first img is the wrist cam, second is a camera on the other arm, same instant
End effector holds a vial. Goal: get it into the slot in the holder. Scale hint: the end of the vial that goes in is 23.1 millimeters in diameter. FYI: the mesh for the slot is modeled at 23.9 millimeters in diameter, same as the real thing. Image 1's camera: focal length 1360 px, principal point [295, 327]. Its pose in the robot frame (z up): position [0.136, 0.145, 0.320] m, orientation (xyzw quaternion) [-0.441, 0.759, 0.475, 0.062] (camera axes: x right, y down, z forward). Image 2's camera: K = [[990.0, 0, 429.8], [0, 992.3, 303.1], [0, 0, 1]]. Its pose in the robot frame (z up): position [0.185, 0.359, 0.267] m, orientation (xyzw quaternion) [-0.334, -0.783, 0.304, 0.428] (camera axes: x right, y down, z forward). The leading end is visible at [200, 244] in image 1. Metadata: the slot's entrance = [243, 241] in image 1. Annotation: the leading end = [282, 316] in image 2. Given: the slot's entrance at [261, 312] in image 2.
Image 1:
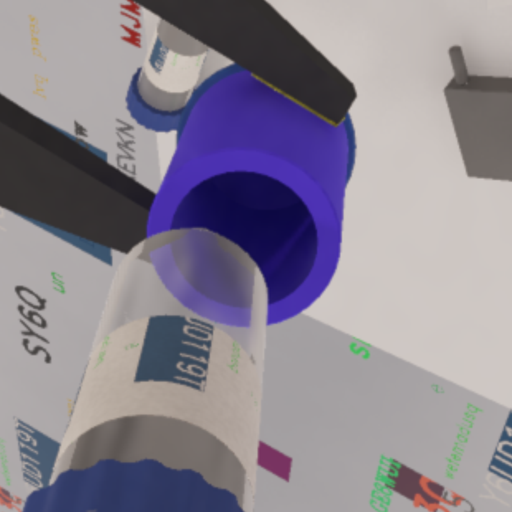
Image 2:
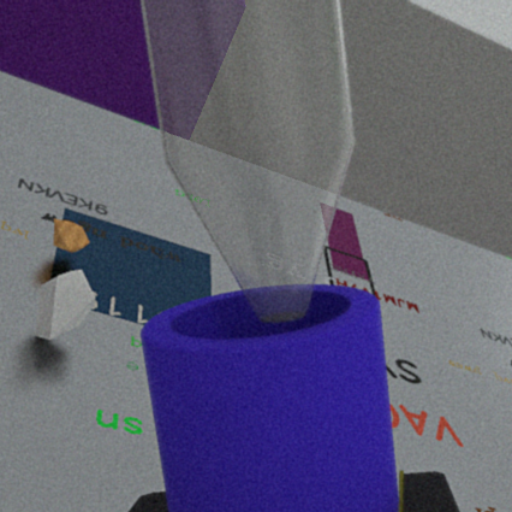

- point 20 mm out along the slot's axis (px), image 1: [231, 293]
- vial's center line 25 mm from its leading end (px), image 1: [187, 314]
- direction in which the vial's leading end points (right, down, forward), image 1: [0.01, -0.45, 0.89]
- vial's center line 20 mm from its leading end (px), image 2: [262, 157]
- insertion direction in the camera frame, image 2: [0.08, 0.96, 0.25]
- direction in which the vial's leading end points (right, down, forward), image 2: [0.09, 0.97, 0.21]
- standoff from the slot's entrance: 0.7 mm
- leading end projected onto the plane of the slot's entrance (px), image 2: [283, 322]
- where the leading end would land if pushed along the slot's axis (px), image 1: [200, 242]
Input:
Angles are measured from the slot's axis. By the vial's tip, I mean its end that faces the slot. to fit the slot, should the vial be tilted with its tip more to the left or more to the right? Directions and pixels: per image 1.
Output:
right
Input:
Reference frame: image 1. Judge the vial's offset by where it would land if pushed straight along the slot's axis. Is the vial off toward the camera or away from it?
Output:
away
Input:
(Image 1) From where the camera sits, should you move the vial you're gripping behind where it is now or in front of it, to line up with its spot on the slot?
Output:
In front
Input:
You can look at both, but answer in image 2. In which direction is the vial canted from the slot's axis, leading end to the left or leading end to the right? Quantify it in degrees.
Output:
0.3° right
